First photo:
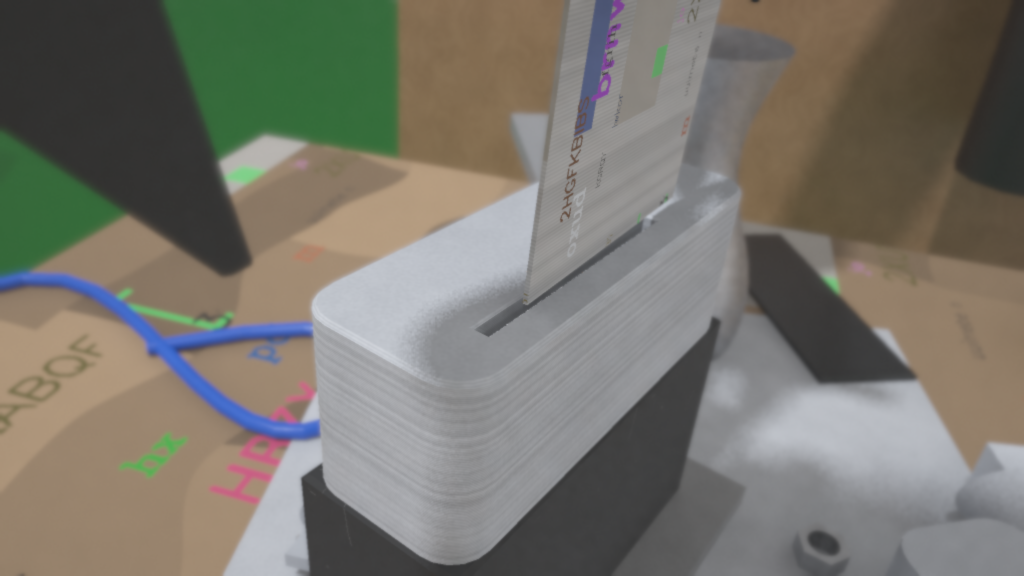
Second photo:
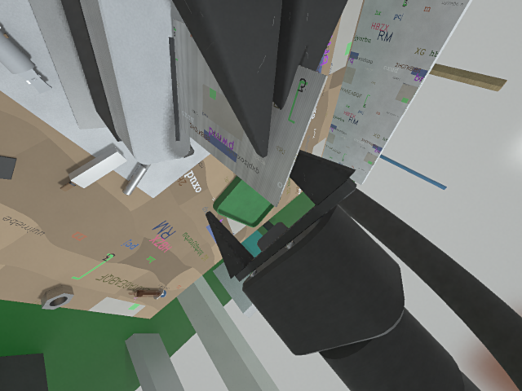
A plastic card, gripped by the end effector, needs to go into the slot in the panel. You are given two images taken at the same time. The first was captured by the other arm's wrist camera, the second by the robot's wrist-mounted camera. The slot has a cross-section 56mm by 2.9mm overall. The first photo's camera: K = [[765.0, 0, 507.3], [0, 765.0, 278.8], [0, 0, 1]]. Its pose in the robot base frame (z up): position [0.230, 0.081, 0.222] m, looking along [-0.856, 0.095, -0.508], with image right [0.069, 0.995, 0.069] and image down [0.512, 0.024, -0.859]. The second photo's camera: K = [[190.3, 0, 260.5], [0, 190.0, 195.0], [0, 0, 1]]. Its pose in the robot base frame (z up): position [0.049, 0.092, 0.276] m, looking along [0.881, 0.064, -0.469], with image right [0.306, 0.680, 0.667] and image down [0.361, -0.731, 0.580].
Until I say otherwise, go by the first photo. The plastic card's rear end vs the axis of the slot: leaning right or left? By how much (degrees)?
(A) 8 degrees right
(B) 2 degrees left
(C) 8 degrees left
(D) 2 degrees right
D
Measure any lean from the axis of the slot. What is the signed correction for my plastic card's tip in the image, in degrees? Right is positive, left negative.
2°
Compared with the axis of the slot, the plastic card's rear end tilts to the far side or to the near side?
Near side
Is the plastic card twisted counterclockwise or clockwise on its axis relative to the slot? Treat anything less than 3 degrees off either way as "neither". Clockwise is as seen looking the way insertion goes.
neither
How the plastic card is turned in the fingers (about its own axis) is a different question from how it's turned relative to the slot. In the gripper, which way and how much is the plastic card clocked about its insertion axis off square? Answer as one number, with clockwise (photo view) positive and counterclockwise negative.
14°
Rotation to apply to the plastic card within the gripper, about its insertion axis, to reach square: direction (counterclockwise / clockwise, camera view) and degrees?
counterclockwise, 14°
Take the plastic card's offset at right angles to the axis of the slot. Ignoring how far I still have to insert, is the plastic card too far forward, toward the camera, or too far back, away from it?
It's too far back.
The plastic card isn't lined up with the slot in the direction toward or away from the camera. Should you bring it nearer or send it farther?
Nearer
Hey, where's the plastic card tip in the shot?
[607, 243]
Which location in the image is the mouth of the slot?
[578, 265]
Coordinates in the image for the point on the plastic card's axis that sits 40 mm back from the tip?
[651, 26]
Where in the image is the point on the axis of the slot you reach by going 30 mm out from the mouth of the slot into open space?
[600, 102]
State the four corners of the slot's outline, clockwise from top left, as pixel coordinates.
[473, 327], [644, 214], [657, 219], [488, 334]
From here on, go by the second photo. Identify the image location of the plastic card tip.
[177, 82]
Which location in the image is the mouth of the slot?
[175, 97]
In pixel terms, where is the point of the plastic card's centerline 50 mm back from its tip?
[234, 118]
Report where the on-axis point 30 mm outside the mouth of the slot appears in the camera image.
[201, 116]
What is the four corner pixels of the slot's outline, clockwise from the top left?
[168, 36], [174, 38], [180, 140], [176, 141]
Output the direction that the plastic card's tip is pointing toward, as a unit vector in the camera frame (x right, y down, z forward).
[-0.70, -0.58, 0.42]
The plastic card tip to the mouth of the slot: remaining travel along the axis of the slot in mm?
1.6 mm
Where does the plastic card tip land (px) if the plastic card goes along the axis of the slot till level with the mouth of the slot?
[176, 81]
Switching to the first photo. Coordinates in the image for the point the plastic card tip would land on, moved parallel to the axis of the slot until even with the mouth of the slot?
[606, 251]
